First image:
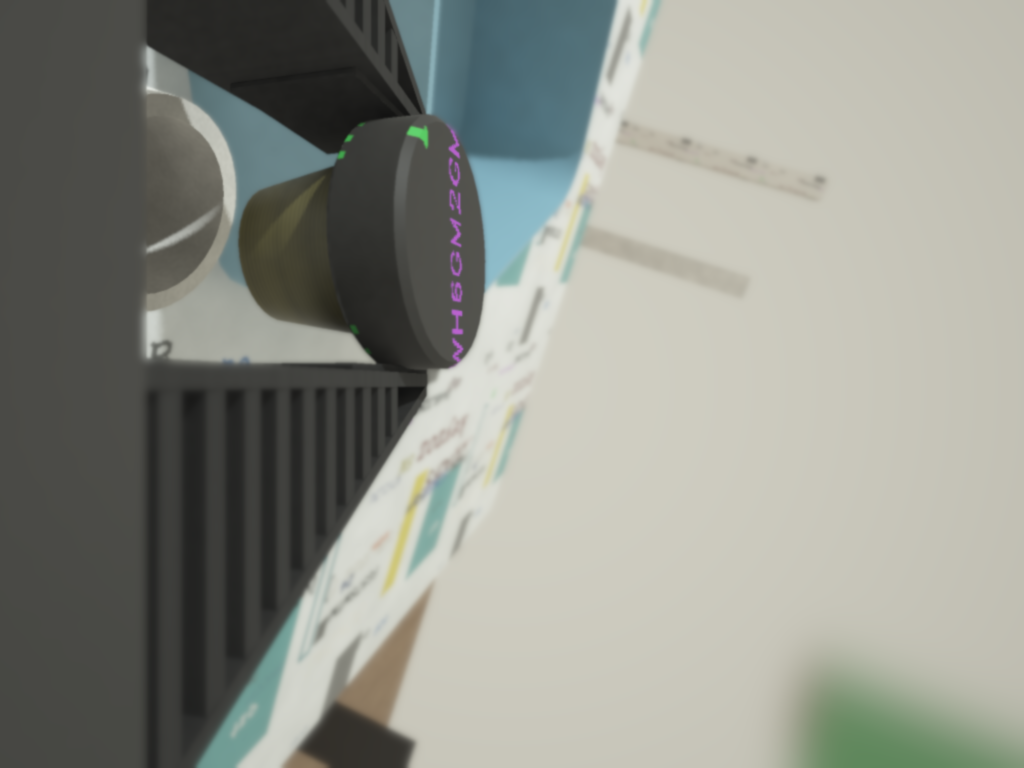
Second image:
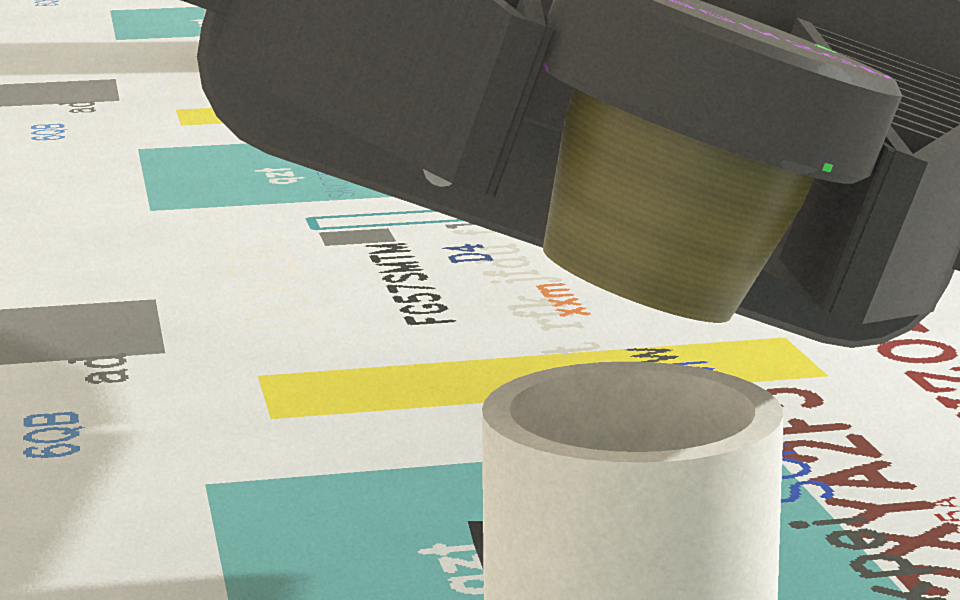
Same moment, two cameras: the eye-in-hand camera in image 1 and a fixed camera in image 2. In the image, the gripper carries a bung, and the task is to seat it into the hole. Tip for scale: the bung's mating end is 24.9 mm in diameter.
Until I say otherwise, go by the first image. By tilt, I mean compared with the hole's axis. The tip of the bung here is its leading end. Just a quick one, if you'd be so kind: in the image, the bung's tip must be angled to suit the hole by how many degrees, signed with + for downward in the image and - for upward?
-20°
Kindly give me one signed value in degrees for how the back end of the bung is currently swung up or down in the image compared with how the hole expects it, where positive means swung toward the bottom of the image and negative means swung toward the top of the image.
-20°
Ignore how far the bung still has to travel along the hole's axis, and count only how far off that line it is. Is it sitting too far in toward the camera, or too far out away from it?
Too far out away from it
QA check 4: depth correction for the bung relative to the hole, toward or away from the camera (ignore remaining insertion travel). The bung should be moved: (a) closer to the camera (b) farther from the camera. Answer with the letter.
a
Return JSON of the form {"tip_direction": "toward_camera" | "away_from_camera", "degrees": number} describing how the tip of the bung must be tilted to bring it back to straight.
{"tip_direction": "toward_camera", "degrees": 3}
